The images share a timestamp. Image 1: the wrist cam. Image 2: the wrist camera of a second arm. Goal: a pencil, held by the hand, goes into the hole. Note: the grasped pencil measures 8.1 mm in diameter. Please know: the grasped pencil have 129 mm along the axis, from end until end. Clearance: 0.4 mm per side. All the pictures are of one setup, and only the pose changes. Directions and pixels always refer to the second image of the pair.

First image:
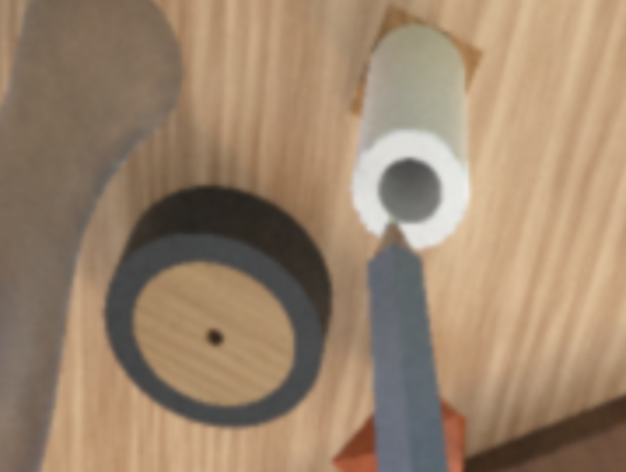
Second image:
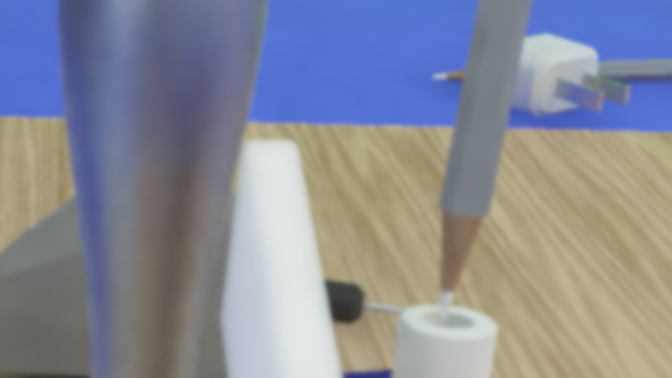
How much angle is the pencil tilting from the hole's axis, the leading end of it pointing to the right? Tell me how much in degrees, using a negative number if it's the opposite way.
-3.5
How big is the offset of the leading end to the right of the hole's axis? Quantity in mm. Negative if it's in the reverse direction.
-1.0
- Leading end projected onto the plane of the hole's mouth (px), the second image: (441, 326)
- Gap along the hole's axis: 1.7 mm

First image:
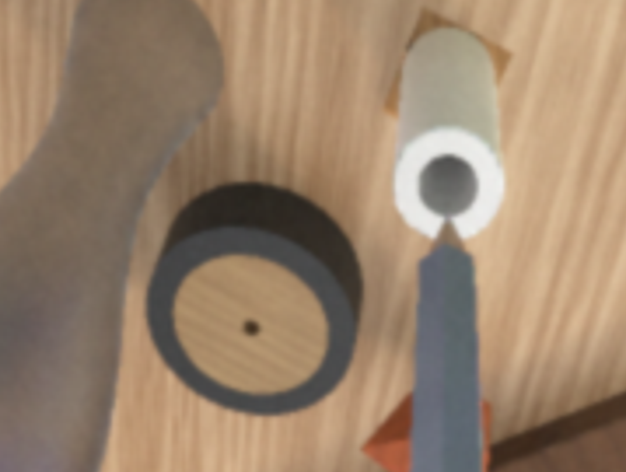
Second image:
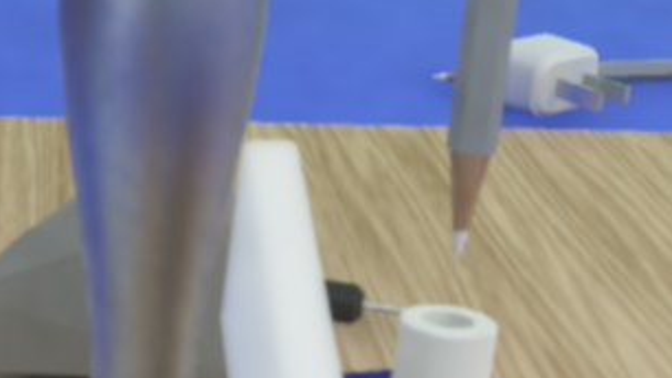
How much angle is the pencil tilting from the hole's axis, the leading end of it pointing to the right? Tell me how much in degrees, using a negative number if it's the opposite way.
0.0
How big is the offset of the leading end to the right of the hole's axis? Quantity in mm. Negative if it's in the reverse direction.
0.0
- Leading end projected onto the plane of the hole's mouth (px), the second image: (448, 319)
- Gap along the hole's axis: 11.1 mm

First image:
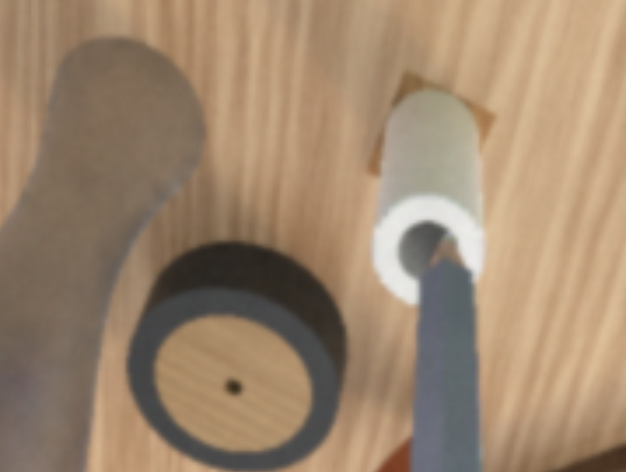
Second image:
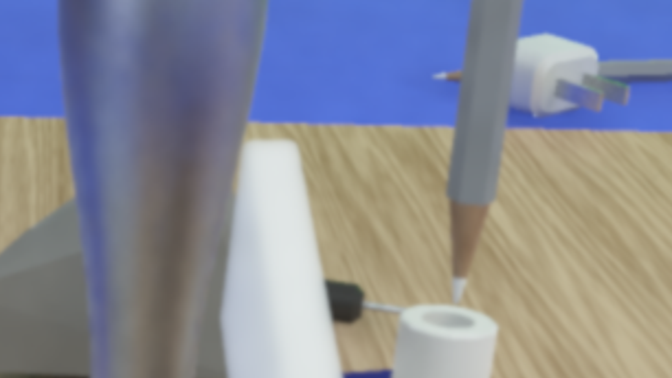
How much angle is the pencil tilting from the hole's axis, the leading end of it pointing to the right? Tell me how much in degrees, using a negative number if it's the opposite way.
0.0
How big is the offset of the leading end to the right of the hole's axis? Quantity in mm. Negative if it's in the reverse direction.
+0.9
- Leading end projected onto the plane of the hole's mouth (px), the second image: (454, 312)
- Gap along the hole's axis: 1.9 mm

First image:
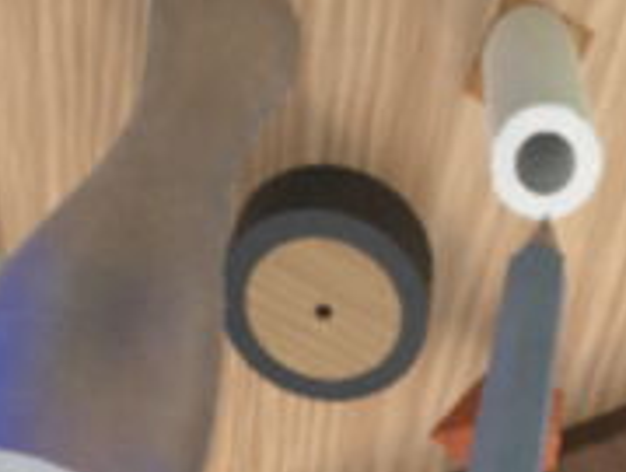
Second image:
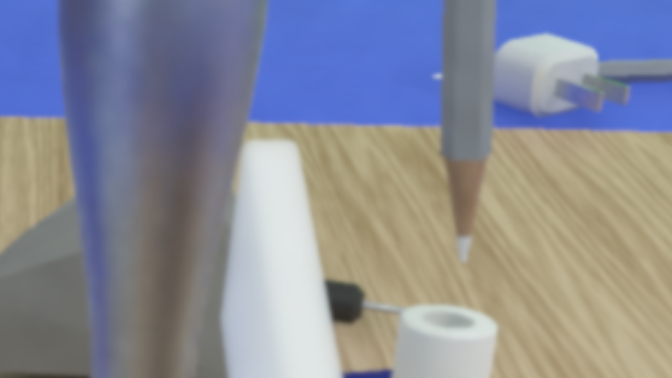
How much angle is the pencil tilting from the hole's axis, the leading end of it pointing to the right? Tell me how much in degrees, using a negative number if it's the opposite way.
+5.9
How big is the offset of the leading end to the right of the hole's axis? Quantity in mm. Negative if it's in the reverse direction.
+1.2
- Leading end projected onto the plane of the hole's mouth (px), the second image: (454, 325)
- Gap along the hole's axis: 11.2 mm

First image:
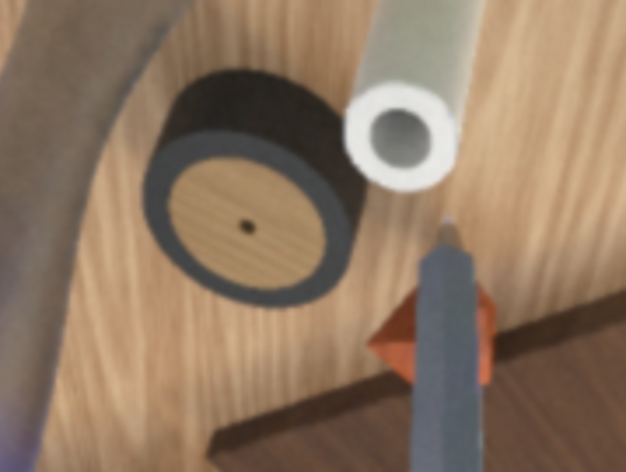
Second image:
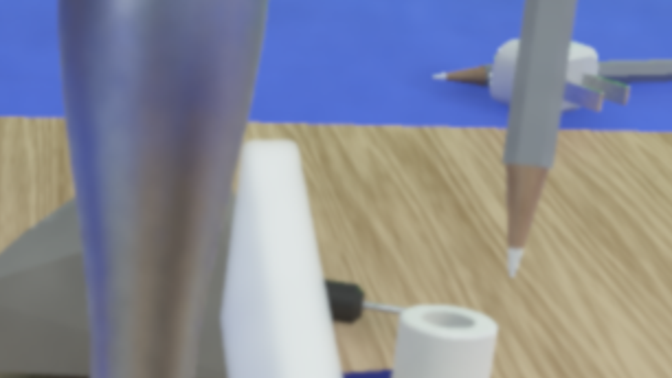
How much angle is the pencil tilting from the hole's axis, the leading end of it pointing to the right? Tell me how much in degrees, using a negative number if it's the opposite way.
0.0
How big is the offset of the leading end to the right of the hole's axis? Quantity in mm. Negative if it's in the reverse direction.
+9.1
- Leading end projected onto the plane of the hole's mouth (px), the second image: (503, 329)
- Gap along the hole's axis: 9.3 mm
